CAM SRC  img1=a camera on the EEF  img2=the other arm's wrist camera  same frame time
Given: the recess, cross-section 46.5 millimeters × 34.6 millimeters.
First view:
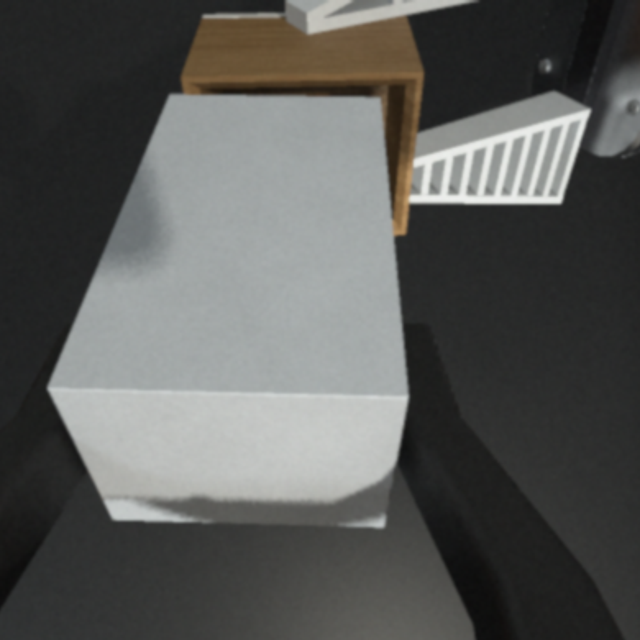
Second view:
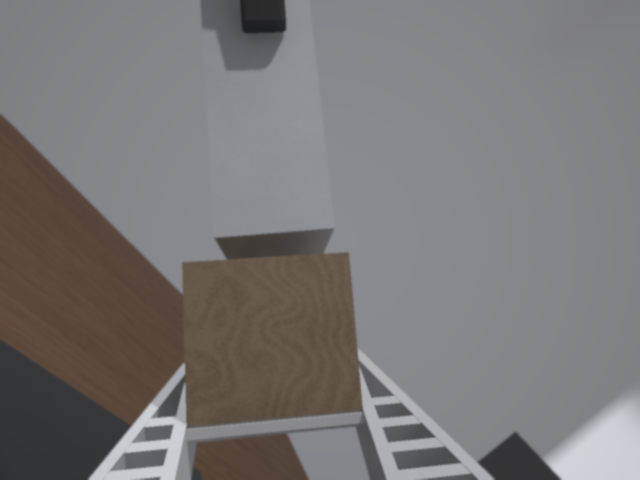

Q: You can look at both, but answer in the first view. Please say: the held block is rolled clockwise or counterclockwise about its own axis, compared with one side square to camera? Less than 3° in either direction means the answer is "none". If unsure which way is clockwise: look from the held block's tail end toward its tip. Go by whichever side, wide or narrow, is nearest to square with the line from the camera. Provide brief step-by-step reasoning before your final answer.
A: Across its tip, its midline runs from (182, 166) to (374, 169)
Square to the camera, that would run from (181, 151) to (372, 183)
So it's rolled about 9° counterclockwise
So: counterclockwise
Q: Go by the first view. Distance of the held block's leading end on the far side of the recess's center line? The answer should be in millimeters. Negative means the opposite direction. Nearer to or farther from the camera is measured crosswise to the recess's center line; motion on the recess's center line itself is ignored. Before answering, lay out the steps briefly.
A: The first view: tip at (278, 167), recess at (304, 163)
The second view: tip at (275, 250), recess at (267, 270)
Let g be the gap along the axis, d the offset away from the first view's camera, and s the offset to the right in the first view
s ≈ -6.3 mm
In the first view it looks 1.0 mm out along the axis: 0.46 g + 0.89 d + 0.04 s = 1.0
In the second view it looks 6.4 mm out along the axis: 0.99 g - 0.01 d + 0.13 s = 6.4
Solving: g = 7.3 mm, d = -2.3 mm
So: -2.3
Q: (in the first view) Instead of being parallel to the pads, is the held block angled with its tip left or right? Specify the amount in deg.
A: right, 2°
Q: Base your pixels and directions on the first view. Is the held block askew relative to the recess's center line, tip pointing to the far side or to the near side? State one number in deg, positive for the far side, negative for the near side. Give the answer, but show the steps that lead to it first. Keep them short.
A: If it were straight, the held block would be seen about 28° from end-on
It's seen about 29° from end-on
Its tail end leans 29 - 28 = 1° to the far side, so its tip points to the near side
So: -1
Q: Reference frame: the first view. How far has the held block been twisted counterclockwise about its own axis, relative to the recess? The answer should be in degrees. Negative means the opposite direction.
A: -1
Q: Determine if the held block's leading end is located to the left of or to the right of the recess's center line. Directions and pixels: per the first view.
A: left
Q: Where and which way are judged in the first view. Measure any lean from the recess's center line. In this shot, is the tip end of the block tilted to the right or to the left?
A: It's tilted to the right.
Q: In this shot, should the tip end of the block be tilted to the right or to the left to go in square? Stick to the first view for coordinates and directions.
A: It should be tilted to the left.
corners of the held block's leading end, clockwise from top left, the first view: (169, 94), (380, 96), (369, 229), (192, 226)
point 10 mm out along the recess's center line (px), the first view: (304, 184)
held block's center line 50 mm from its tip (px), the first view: (259, 311)
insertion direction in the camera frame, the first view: [0.00, -0.74, 0.67]
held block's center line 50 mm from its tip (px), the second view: (263, 105)
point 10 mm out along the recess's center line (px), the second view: (265, 238)
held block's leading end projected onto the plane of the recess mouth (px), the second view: (277, 272)
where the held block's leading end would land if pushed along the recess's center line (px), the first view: (279, 152)
